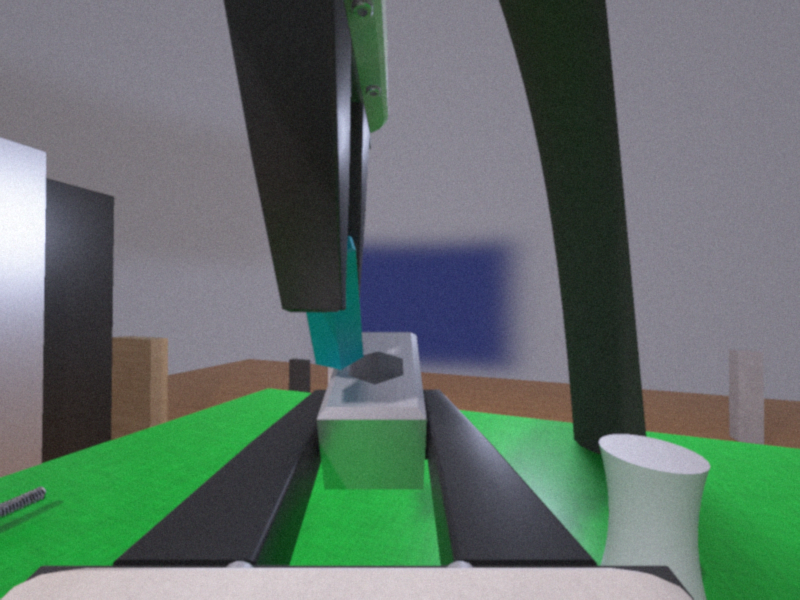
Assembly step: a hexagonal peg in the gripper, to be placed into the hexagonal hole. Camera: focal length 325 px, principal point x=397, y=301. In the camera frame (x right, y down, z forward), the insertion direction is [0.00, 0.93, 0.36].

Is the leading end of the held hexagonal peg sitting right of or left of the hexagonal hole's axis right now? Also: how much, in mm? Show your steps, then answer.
Tip at x=339, y=352, hexagonal hole at x=376, y=366
Gap along the axis ≈ 4.8 mm
Pushed straight in, it lands at x=339, y=364
Its miss has a component of 36.4 px left
Scale that way ≈ 2.86 px/mm
Offset = 36.4 / 2.86 = 12.7 mm
So: 12.7 mm left

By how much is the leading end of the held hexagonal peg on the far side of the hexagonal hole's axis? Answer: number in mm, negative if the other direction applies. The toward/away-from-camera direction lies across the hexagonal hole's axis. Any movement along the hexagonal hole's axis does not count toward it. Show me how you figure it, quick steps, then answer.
Tip at x=339, y=352, hexagonal hole at x=376, y=366
Gap along the axis ≈ 4.8 mm
Pushed straight in, it lands at x=339, y=364
Its miss has a component of 4.5 px farther from the camera
Scale that way ≈ 1.52 px/mm
Offset = 4.5 / 1.52 = 3.0 mm
So: +3.0

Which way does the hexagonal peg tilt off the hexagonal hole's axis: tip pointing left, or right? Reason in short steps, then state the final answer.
Tip at x=339, y=352
10 mm back along its center line: x=336, y=330
If it were straight, that would be at x=337, y=326
The difference has a component of 0.9 px left
At about 3.03 px/mm, that's 0.9 / 3.03 = 0.3 mm
Its rear end leans asin(0.3 / 10) = 2° that way, so its tip points right
So: Right

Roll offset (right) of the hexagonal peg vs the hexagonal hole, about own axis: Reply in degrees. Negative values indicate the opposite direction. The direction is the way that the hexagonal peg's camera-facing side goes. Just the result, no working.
+13

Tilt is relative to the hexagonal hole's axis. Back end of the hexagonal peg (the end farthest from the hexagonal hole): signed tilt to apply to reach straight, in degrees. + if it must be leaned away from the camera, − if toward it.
12°

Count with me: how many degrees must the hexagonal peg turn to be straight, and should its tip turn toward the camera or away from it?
12 degrees, toward the camera.

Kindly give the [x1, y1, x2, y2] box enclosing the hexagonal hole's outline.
[348, 352, 403, 383]

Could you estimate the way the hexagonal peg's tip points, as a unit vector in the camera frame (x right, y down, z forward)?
[0.00, 0.84, 0.55]

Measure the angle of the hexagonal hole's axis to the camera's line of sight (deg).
58
